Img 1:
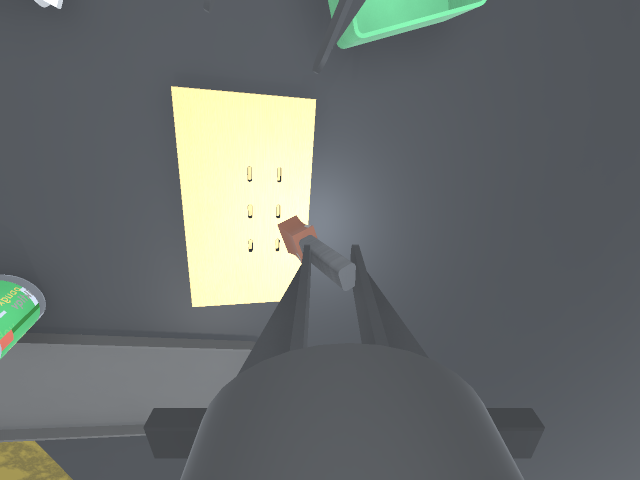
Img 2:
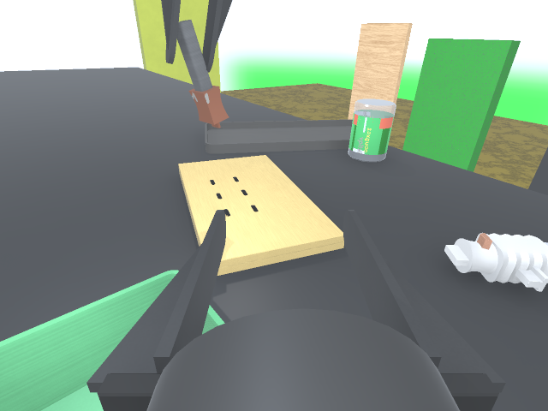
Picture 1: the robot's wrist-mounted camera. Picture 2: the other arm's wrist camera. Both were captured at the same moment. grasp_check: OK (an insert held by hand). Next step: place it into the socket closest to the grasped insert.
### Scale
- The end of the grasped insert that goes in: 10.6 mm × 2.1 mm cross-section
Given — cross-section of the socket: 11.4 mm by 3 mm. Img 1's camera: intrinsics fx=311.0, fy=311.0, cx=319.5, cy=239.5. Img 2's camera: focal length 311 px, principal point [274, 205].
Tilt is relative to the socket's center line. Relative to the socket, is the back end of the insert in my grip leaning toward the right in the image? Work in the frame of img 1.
Yes

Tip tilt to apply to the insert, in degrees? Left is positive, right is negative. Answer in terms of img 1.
-15°

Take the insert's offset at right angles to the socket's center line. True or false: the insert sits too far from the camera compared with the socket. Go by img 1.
False

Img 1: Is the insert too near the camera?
Yes

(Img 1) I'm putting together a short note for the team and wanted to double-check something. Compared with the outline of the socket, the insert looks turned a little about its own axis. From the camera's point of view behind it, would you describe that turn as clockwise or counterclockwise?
Counterclockwise

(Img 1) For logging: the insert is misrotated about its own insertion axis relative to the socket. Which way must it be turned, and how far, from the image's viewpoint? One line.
clockwise 22 degrees

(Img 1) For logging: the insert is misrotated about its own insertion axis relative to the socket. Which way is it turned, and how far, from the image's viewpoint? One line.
counterclockwise 22 degrees

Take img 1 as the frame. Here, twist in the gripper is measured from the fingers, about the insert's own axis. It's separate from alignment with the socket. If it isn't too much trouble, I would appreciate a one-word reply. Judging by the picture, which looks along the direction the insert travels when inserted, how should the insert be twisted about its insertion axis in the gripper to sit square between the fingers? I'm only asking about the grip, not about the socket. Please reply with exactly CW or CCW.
CW

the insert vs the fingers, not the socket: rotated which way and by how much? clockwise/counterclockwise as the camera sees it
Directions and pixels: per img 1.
counterclockwise, 18°

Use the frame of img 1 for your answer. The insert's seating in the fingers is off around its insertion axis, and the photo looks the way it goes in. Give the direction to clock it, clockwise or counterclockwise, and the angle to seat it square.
clockwise, 18°
